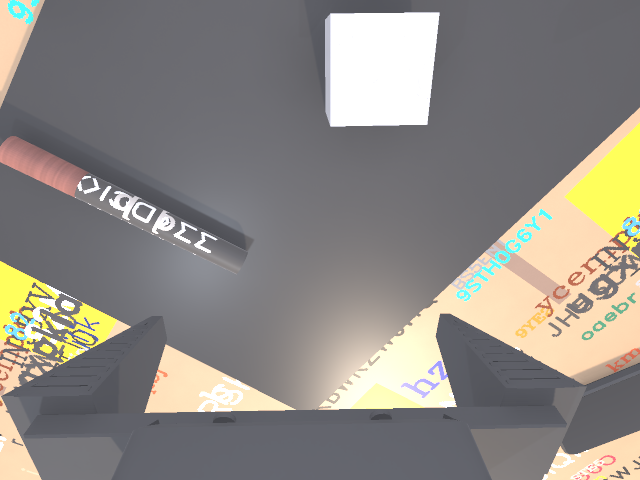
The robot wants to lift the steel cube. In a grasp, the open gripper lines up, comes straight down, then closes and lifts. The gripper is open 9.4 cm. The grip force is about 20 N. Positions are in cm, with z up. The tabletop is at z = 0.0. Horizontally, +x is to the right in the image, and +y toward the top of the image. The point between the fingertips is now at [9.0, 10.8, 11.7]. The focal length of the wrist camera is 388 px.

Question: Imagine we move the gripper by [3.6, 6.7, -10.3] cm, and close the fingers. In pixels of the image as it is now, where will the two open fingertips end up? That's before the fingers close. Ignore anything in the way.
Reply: [279, 87] and [463, 90]

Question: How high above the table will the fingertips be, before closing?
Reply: 1.4 cm

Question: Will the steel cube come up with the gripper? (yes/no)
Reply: yes
